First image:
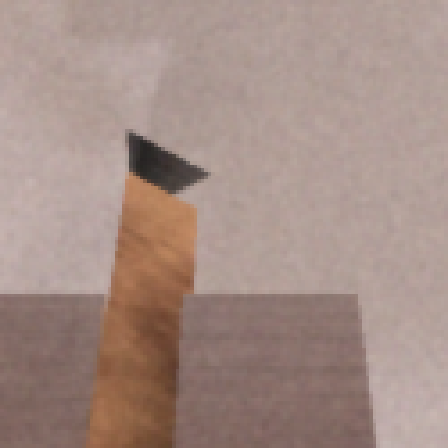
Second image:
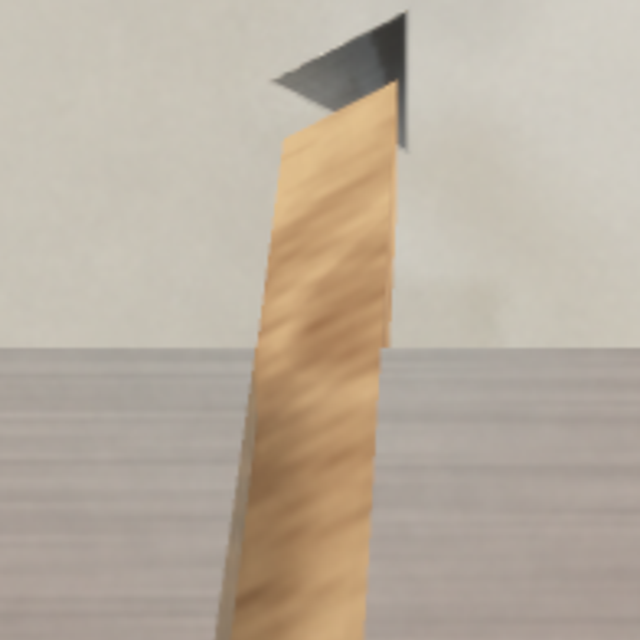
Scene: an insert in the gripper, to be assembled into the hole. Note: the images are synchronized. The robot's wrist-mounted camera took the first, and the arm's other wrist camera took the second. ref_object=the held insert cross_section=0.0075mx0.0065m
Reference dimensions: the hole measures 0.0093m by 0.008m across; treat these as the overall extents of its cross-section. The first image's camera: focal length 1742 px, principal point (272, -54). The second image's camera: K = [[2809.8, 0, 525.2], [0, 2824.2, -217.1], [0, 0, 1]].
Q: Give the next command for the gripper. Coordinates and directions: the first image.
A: It's lined up and straight, so push it straight in.
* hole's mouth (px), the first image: (155, 174)
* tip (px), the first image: (151, 208)
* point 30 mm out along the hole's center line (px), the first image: (138, 325)
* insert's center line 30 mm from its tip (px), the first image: (132, 374)
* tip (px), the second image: (359, 139)
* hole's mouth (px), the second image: (362, 82)
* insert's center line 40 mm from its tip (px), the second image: (324, 586)
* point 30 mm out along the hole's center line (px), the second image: (339, 368)
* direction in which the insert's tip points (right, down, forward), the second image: [-0.02, -0.37, 0.93]
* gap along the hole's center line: 7 mm
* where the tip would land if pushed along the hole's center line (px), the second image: (363, 79)
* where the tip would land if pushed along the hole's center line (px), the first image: (154, 177)
